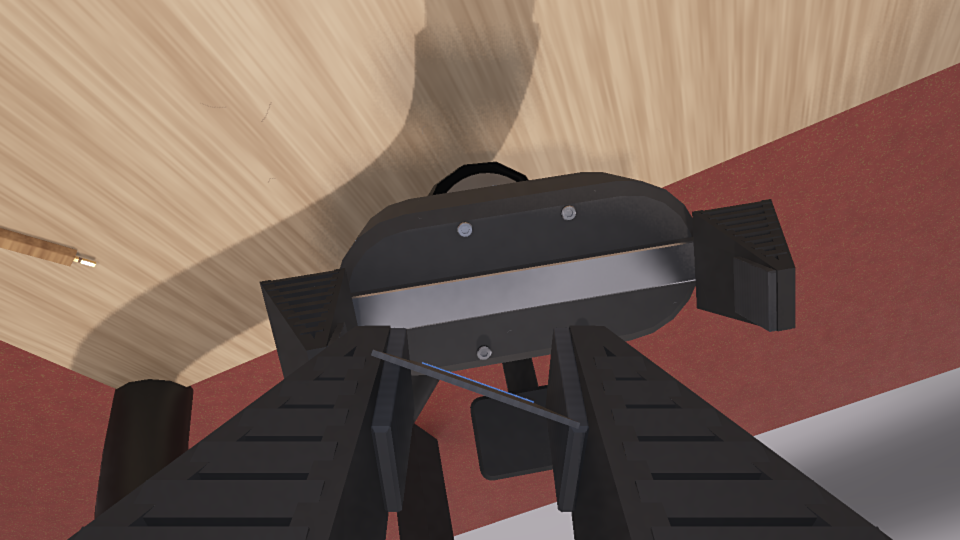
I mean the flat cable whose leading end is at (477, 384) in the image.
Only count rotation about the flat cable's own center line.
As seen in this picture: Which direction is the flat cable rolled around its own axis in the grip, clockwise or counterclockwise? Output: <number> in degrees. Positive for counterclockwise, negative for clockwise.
-19
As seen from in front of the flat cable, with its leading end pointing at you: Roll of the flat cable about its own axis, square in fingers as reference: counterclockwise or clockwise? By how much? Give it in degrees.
counterclockwise, 19°
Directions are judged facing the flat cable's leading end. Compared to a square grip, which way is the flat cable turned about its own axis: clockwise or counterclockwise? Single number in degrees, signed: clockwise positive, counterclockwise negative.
-19
